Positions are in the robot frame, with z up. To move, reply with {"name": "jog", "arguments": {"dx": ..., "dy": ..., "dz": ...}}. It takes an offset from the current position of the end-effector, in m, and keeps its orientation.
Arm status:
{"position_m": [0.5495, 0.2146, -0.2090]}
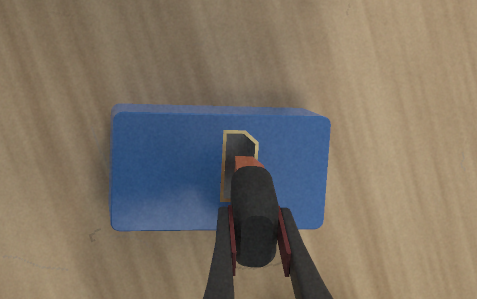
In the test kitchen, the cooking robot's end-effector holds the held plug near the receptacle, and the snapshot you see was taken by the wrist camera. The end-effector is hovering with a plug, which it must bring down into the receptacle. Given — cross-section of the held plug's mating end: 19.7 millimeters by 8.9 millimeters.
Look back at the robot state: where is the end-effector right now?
[0.5495, 0.2146, -0.2090]
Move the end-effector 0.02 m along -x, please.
{"name": "jog", "arguments": {"dx": -0.0200, "dy": 0.0000, "dz": 0.0000}}
